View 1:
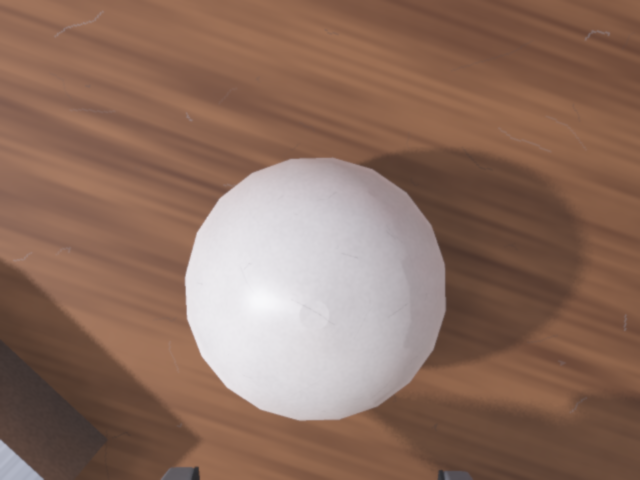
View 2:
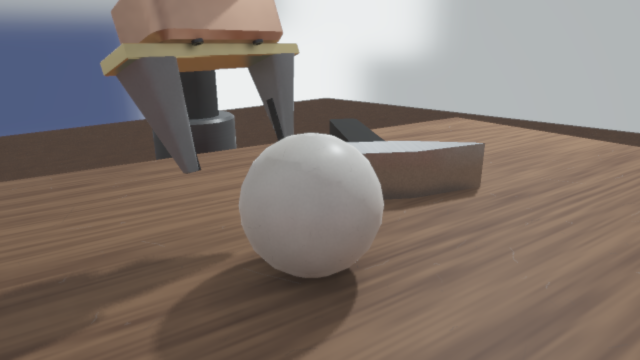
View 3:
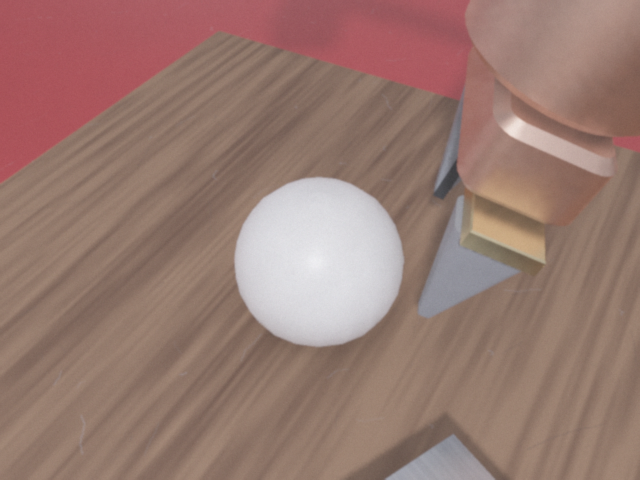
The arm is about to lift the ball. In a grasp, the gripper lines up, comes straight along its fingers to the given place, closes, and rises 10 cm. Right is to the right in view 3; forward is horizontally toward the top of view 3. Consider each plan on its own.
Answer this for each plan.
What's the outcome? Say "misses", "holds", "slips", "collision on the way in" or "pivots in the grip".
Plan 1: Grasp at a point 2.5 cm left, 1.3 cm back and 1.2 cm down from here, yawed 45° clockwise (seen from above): slips
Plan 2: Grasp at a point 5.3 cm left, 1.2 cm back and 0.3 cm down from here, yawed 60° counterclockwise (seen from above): slips
